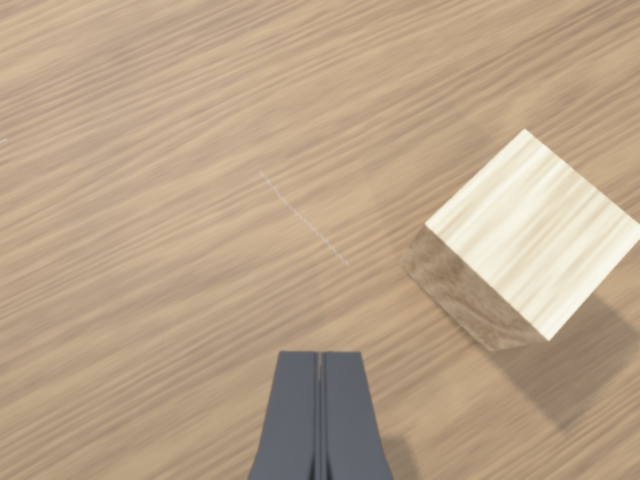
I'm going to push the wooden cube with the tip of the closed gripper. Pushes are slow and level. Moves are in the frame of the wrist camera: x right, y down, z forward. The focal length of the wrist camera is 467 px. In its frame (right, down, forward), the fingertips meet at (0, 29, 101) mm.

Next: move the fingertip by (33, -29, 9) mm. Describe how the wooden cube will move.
It slides, and turns clockwise by about 15° (seen from above).
